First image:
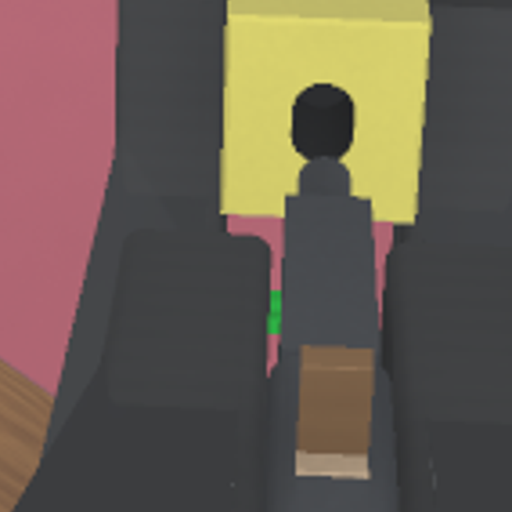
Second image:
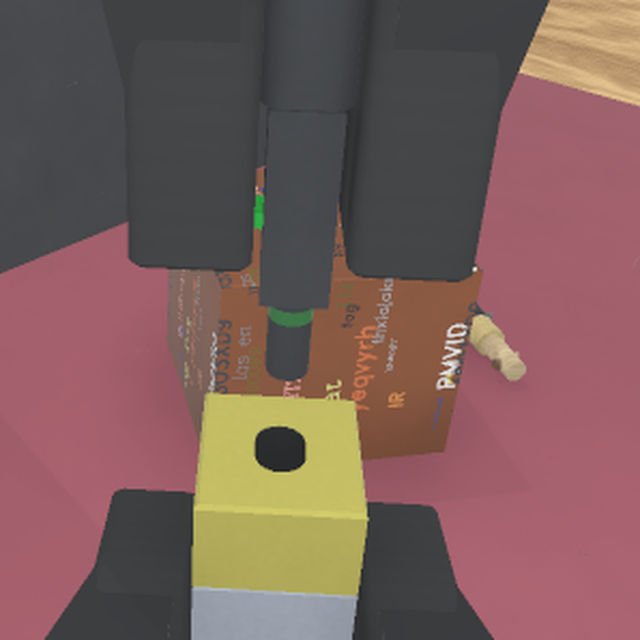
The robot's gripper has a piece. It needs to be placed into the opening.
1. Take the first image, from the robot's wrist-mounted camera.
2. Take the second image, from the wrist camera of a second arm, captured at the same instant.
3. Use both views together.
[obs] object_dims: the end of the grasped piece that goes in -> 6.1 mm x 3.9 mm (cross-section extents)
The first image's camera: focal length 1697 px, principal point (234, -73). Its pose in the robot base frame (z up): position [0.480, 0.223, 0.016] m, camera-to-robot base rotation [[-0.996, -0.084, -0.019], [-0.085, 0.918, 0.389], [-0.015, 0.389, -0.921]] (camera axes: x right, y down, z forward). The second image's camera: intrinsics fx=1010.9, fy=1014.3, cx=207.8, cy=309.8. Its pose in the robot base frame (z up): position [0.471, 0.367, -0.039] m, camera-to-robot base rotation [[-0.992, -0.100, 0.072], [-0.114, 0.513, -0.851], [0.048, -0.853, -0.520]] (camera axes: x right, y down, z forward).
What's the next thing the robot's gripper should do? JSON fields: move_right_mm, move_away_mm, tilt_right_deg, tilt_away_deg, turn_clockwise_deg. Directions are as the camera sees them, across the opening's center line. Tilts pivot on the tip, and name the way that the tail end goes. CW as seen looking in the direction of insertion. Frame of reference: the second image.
{"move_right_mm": 0.0, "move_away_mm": 0.0, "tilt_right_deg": 0, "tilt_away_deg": 0, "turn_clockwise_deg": 0}
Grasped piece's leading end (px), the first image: (323, 191)
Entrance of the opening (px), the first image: (322, 123)
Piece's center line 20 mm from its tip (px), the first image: (325, 360)
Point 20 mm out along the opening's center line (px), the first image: (324, 268)
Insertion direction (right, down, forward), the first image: [0.04, -0.38, 0.92]
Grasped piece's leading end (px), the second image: (286, 363)
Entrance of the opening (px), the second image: (280, 448)
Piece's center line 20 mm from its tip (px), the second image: (301, 161)
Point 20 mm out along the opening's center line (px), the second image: (293, 268)
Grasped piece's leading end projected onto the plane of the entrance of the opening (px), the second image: (280, 448)
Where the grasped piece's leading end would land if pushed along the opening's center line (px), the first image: (322, 123)
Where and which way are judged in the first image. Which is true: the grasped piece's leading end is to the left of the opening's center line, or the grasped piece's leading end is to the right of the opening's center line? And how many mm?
0 mm
